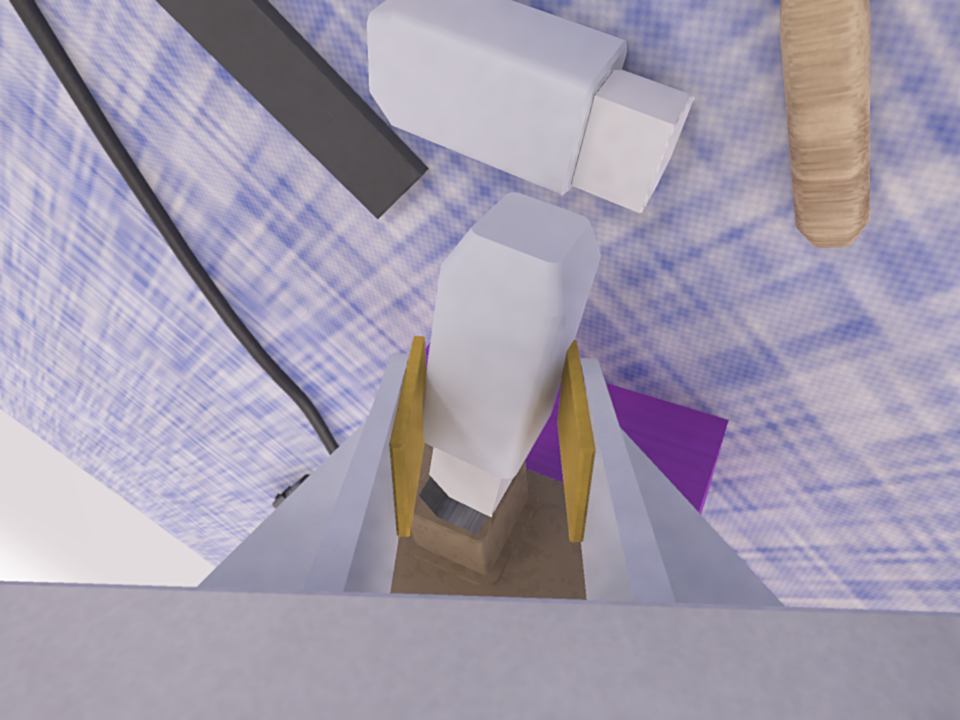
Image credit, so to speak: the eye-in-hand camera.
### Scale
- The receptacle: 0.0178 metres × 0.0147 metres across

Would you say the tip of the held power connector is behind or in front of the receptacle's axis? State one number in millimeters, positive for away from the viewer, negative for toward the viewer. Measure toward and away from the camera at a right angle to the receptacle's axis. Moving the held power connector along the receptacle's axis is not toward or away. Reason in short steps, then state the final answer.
Tip at (476, 469), receptacle at (465, 483)
Gap along the axis ≈ 6.0 mm
Pushed straight in, it lands at (479, 486)
Its miss has a component of 5.8 px toward the viewer
Scale that way ≈ 4.29 px/mm
Offset = 5.8 / 4.29 = 1.4 mm
Final answer: -1.4
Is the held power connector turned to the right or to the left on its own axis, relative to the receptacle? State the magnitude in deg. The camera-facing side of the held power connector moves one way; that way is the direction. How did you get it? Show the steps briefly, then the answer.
Across its tip, its midline runs from (443, 454) to (509, 485)
Matched to the receptacle, that would run from (444, 453) to (508, 486)
So it's rolled about 2° to the right
Final answer: Right, 2°
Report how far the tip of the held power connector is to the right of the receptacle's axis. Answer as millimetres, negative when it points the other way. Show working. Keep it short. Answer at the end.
Tip at (476, 469), receptacle at (465, 483)
Gap along the axis ≈ 6.0 mm
Pushed straight in, it lands at (479, 486)
Its miss has a component of 13.4 px to the right
Scale that way ≈ 4.99 px/mm
Offset = 13.4 / 4.99 = 2.7 mm
Final answer: 2.7
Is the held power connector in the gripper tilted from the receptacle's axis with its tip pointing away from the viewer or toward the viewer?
Toward
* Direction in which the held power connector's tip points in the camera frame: [-0.15, 0.74, 0.65]
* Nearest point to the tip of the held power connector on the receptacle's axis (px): (461, 466)
